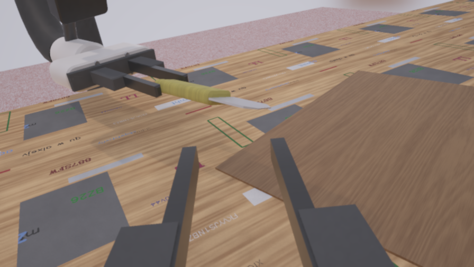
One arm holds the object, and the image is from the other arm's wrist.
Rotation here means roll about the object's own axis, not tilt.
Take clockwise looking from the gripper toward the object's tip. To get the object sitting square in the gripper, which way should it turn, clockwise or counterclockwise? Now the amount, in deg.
clockwise, 18.5°

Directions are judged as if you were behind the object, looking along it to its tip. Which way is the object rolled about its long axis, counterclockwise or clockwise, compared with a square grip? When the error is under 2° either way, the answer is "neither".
counterclockwise
